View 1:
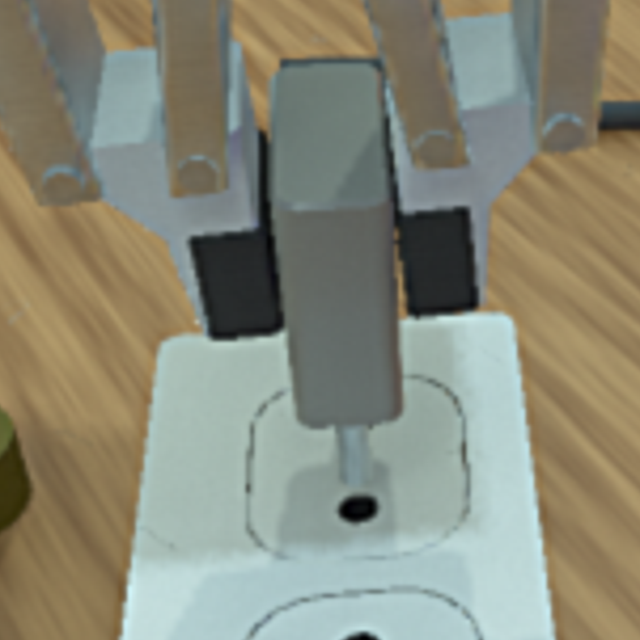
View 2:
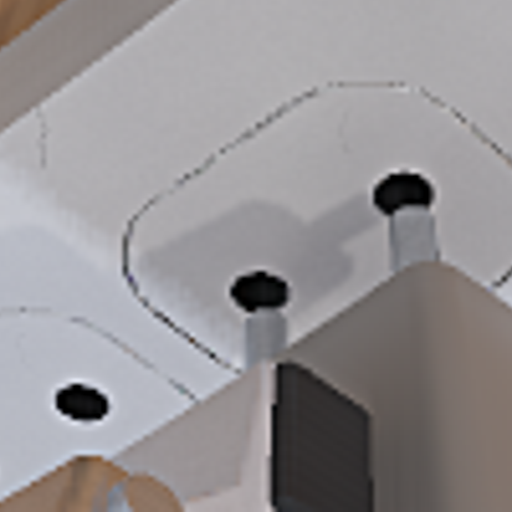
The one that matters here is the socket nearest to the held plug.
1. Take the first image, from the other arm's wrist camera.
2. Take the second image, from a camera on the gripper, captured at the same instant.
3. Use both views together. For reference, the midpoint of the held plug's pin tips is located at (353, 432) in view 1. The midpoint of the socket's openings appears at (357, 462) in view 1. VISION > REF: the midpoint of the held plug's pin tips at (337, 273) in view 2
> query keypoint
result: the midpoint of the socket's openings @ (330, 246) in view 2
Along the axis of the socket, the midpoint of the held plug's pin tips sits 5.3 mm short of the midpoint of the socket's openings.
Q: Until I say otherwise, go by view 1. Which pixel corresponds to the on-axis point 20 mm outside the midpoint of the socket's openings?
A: (344, 358)
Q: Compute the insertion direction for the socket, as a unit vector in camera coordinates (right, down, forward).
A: [-0.01, 0.77, 0.64]
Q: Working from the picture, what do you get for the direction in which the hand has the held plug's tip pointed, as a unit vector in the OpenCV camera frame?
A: [-0.04, 0.77, 0.64]
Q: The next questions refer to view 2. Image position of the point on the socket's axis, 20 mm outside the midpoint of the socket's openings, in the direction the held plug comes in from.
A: (334, 377)
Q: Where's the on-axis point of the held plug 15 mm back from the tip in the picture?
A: (343, 377)
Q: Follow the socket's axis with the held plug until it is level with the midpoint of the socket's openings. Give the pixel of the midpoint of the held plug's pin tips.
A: (336, 241)
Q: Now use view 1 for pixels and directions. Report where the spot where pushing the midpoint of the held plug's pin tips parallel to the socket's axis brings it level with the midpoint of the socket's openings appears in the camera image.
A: (356, 458)
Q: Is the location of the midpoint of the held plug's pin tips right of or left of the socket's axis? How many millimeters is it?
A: left, 0.1 mm
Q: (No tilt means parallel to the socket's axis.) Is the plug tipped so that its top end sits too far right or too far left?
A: right
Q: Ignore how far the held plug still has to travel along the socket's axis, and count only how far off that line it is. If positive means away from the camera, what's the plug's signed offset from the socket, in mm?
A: +0.9 mm
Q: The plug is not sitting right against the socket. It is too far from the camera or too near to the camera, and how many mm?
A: Too far from the camera, by 0.9 mm.
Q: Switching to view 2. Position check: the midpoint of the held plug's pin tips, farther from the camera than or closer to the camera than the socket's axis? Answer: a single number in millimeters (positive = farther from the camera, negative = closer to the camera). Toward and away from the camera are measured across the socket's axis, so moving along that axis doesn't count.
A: -0.7
